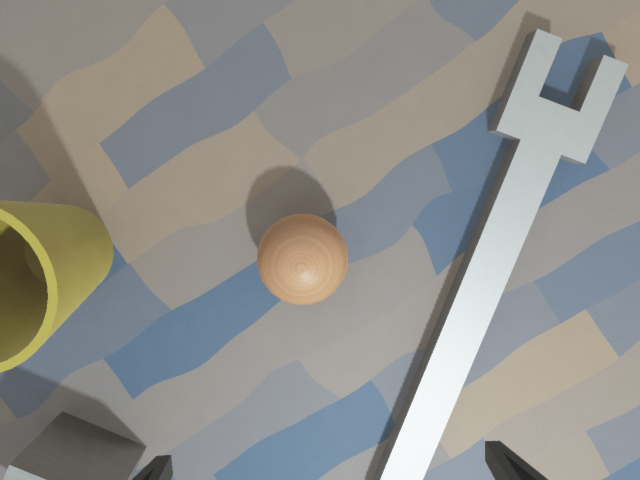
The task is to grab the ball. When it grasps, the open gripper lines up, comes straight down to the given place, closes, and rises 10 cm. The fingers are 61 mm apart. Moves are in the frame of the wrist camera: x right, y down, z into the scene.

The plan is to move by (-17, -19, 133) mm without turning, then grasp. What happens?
It slips out as the fingers close.

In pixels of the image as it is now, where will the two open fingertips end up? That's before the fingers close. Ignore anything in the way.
(218, 294) and (353, 288)

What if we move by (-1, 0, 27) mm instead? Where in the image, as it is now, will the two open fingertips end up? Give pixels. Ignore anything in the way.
(200, 418) and (448, 407)

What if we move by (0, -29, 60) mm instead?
(227, 286) and (423, 277)

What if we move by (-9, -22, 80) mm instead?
(211, 301) and (386, 293)

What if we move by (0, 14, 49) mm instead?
(220, 439) and (431, 430)
